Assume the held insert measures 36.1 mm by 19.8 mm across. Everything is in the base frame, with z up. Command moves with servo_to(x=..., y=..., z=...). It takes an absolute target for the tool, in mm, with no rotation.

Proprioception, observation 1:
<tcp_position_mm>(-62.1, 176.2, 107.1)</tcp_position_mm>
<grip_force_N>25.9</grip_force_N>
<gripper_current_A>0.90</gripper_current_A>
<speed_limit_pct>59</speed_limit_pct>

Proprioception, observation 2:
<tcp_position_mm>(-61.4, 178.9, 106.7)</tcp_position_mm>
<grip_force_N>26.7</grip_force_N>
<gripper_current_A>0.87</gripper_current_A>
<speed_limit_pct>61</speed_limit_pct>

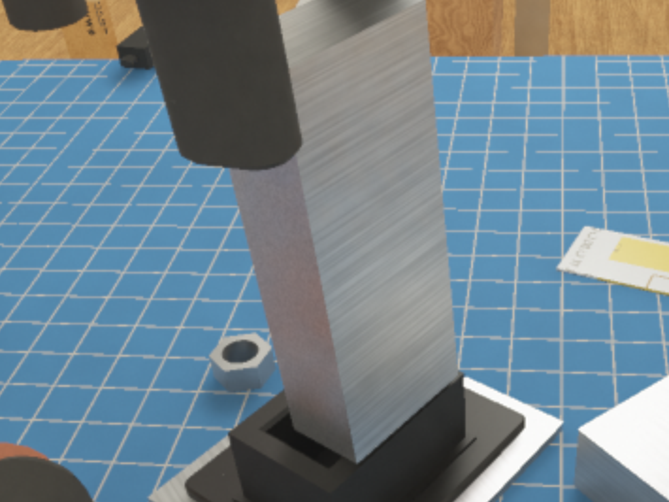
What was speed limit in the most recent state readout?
61%
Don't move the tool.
servo_to(x=-61.4, y=178.9, z=106.7)
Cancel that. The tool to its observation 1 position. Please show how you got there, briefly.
Now at (-61.4, 178.9, 106.7)
Move by (-0.7, -2.7, 0.4)
x: -61.4 - 0.7 = -62.1
y: 178.9 - 2.7 = 176.2
z: 106.7 + 0.4 = 107.1
Final answer: servo_to(x=-62.1, y=176.2, z=107.1)
